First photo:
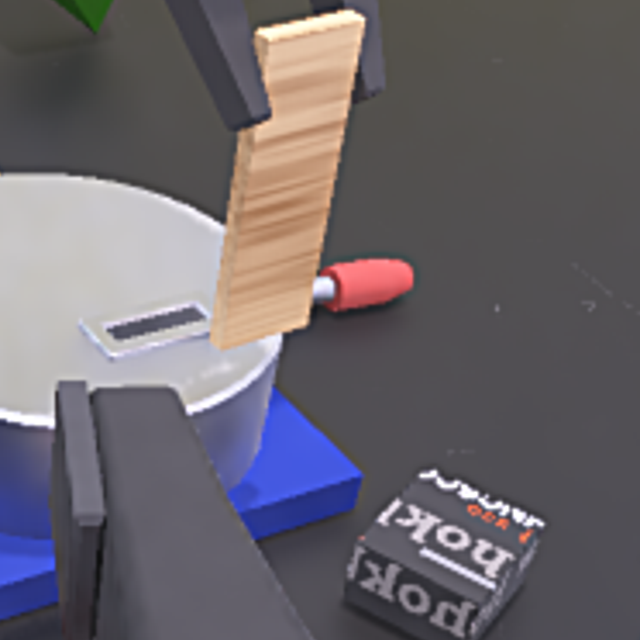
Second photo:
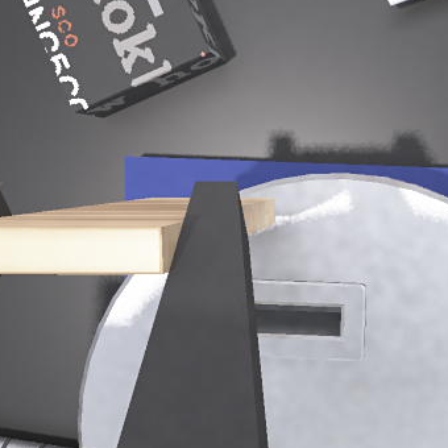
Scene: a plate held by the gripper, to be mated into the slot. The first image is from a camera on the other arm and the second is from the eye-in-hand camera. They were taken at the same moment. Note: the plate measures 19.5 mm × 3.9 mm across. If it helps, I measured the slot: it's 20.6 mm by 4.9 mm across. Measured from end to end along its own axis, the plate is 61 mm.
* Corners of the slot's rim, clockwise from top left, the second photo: (217, 302), (341, 307), (340, 337), (216, 332)
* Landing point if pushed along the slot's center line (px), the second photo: (222, 208)
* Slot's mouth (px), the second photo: (278, 320)
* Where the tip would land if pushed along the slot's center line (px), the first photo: (252, 361)
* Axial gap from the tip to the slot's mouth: 6 mm

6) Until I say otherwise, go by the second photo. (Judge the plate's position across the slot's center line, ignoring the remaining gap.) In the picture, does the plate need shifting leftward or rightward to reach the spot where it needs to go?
It needs shifting rightward.

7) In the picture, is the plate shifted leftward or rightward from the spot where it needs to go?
It's shifted leftward.
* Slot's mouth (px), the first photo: (157, 320)

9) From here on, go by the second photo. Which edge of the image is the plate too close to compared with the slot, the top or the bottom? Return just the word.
top
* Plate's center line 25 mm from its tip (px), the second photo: (167, 221)
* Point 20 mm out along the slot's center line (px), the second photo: (255, 344)
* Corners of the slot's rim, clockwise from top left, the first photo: (105, 325), (195, 302), (209, 316), (118, 339)

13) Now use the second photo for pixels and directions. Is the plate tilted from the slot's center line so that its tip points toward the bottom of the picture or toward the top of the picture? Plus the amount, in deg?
1 deg up
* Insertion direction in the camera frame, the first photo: [-0.04, 0.79, 0.61]
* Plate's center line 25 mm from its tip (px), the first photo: (277, 216)
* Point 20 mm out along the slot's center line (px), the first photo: (171, 232)
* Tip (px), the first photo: (257, 333)
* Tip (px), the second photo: (212, 210)

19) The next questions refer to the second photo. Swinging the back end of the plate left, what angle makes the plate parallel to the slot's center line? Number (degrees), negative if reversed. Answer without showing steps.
1

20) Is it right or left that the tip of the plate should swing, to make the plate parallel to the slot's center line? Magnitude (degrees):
1 deg right

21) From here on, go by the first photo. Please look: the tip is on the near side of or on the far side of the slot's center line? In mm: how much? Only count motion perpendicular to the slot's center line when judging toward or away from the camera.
8 mm to the near side

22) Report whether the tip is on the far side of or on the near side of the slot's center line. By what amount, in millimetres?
8 mm to the near side
